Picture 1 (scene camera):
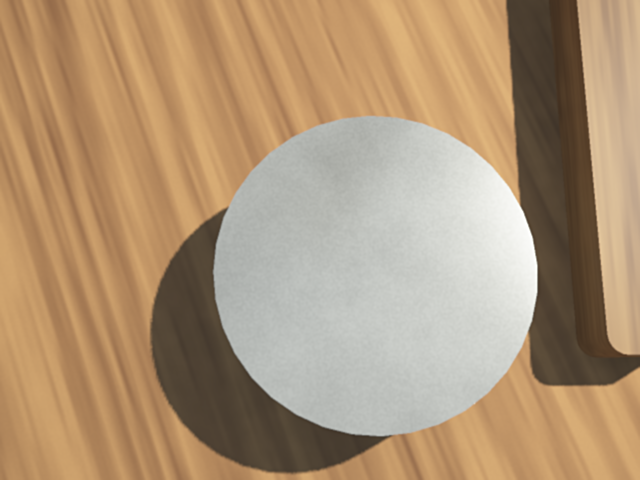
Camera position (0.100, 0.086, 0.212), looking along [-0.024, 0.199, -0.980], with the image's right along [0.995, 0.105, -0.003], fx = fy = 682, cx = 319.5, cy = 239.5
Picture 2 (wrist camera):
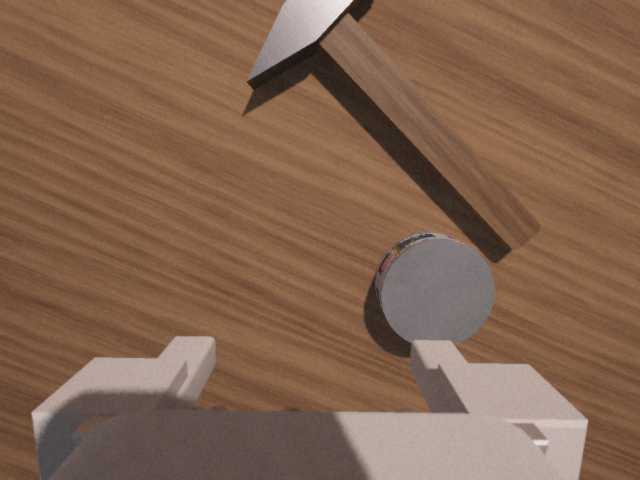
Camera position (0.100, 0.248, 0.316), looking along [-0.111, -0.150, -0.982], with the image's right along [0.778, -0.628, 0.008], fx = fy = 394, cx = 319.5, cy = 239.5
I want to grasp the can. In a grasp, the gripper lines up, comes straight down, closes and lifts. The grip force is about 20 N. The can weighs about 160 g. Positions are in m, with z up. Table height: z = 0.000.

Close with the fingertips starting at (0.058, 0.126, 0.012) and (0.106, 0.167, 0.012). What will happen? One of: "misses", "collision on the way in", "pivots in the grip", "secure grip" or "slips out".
slips out
